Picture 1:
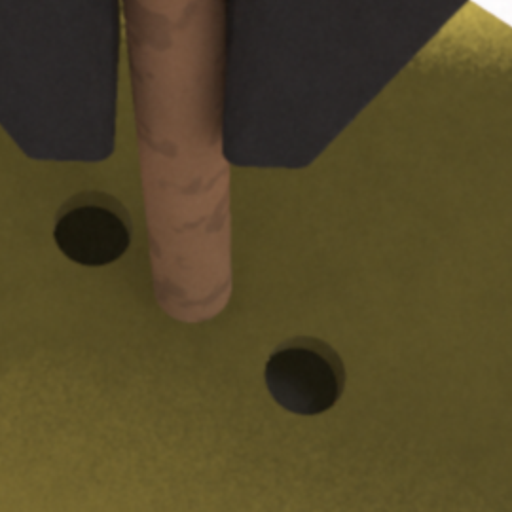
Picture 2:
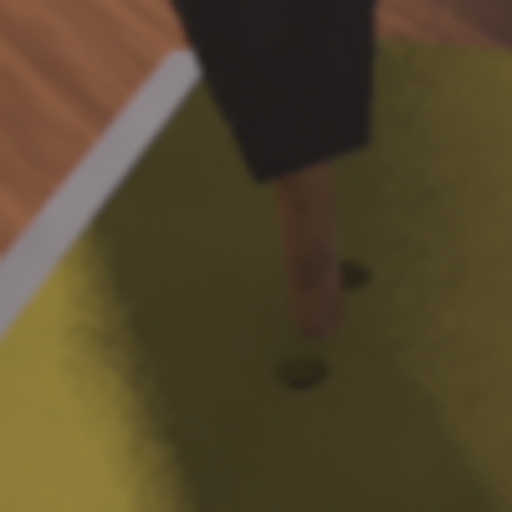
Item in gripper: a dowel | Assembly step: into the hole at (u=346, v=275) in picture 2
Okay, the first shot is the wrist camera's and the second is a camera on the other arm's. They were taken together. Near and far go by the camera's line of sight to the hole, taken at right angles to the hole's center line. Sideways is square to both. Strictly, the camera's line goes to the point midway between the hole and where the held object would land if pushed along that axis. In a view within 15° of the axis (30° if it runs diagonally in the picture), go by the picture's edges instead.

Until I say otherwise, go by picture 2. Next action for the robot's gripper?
Tilt the dowel's back end 4° right and 9° to the far side, pivoting on its bottom. Move the dowel 2.8 mm right and 8.9 mm to the far side. Then guide it straight in.
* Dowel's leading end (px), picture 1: [192, 286]
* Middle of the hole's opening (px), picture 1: [305, 375]
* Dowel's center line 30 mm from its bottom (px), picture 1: [177, 48]
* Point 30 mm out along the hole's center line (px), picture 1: [401, 226]
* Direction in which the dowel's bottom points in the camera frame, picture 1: [0.03, 0.47, 0.88]
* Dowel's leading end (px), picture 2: [318, 320]
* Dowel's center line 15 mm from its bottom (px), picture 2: [305, 203]
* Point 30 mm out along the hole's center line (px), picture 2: [346, 4]
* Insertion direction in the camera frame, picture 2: [0.00, 0.82, 0.57]
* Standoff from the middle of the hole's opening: 0.6 mm
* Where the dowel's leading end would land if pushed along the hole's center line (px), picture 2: [318, 325]
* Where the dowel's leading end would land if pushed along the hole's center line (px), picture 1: [191, 288]
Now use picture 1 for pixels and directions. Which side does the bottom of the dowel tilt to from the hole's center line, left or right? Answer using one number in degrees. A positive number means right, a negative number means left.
9
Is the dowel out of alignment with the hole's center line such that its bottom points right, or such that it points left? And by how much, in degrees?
Right, 9°
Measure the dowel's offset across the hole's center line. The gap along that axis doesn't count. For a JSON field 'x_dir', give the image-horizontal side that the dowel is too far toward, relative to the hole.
left
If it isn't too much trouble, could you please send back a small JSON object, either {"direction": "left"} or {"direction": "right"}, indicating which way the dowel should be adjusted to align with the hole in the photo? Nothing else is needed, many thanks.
{"direction": "right"}
